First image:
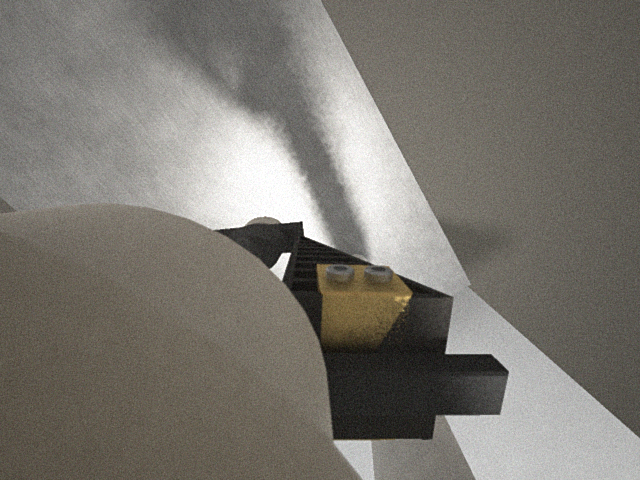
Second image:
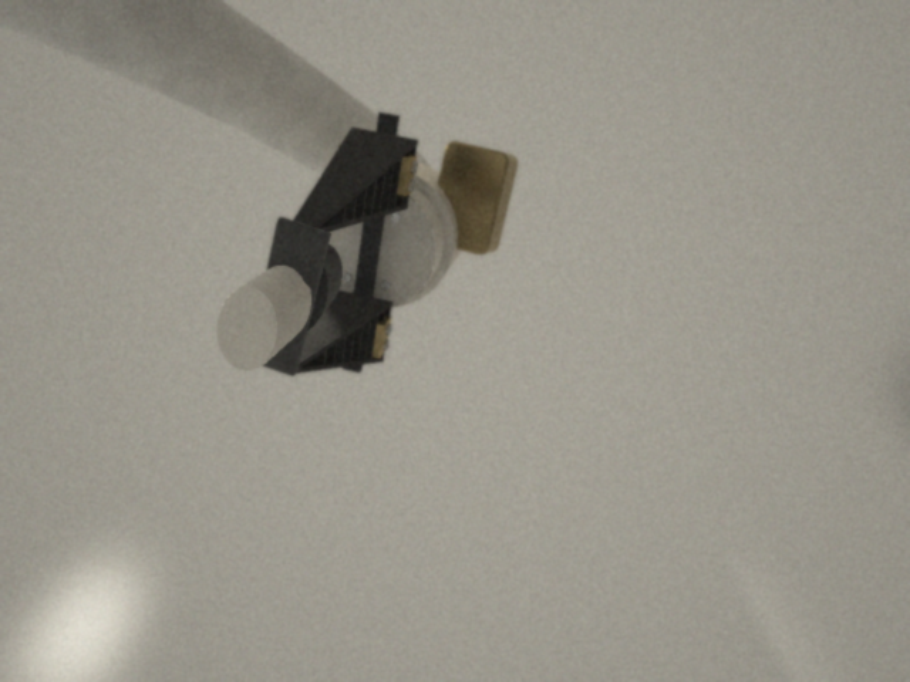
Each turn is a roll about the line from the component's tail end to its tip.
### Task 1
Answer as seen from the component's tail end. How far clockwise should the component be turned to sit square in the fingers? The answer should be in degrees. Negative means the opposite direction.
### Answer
7
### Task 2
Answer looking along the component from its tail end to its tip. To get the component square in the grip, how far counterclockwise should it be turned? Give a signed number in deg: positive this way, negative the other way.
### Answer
-7
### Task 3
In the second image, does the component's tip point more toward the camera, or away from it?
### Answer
toward
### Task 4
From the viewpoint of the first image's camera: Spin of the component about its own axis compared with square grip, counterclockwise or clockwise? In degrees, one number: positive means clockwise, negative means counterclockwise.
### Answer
-7
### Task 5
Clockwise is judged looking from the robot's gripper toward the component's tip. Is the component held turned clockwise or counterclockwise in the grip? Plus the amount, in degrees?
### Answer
counterclockwise, 7 degrees
